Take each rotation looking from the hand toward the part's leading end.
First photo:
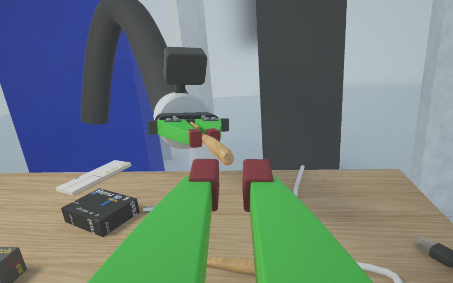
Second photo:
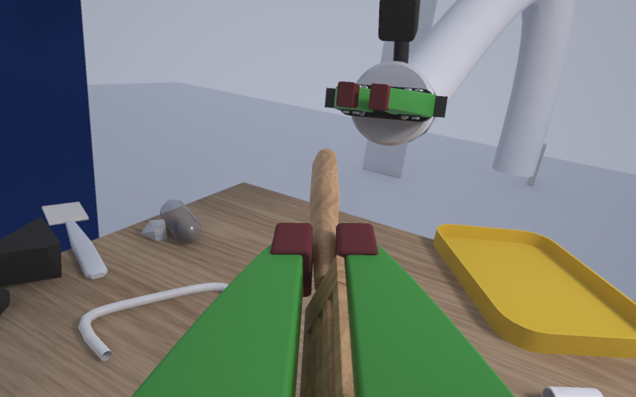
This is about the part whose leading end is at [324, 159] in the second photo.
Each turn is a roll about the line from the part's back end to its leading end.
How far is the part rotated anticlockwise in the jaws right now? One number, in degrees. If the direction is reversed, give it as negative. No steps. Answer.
-25
